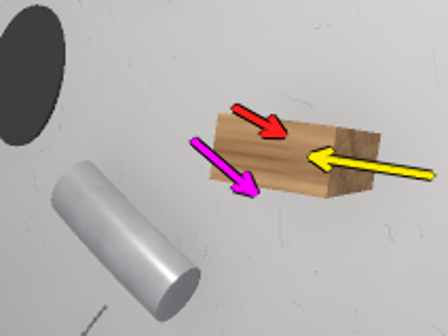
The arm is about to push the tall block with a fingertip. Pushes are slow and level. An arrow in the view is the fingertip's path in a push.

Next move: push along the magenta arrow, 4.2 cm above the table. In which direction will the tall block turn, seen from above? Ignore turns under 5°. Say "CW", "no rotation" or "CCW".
CCW
